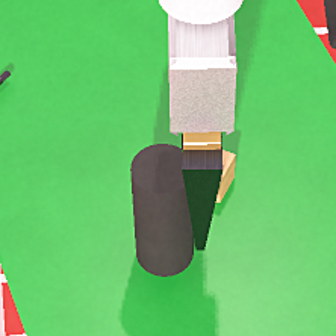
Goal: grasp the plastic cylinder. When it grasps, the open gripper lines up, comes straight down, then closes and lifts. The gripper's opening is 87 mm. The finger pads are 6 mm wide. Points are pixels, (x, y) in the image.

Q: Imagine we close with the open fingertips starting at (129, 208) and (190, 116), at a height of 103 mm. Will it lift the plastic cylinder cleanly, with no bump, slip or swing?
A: No.
